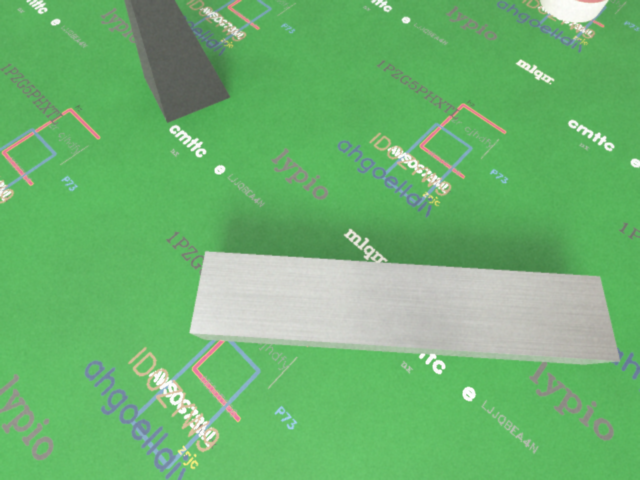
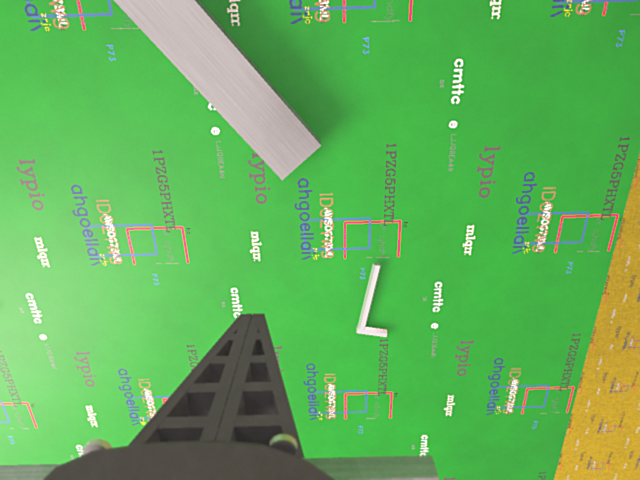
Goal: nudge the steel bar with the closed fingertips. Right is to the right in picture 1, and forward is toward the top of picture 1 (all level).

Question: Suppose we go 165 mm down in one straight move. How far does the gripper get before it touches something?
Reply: All the way
